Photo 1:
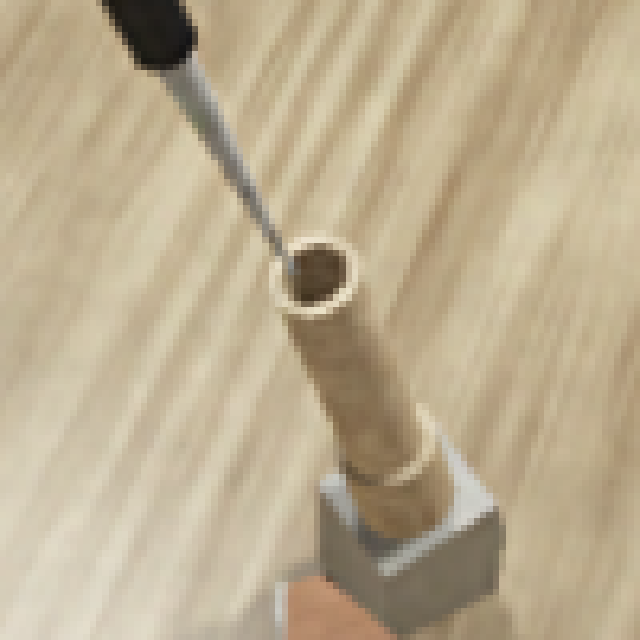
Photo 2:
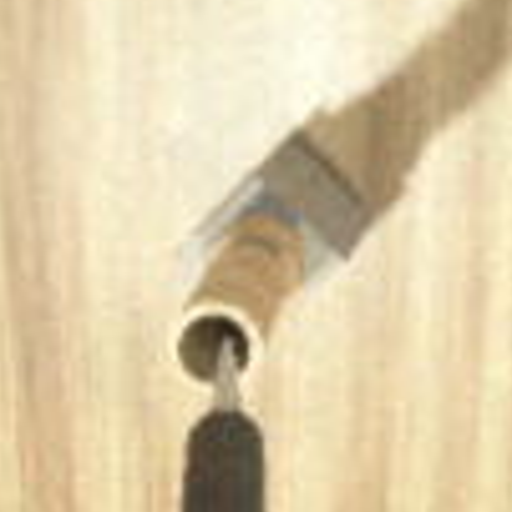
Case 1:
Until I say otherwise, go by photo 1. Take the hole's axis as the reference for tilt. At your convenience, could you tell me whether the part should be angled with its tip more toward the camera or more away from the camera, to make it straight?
Away
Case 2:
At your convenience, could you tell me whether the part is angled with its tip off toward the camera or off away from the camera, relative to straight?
Toward
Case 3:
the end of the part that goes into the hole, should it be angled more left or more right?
left
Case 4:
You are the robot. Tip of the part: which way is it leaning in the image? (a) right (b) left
a
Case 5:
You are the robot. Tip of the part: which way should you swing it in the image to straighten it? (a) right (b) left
b
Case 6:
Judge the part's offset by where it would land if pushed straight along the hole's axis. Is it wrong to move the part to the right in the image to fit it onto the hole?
No
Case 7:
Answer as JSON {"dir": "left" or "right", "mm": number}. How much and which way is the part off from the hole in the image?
{"dir": "left", "mm": 3}
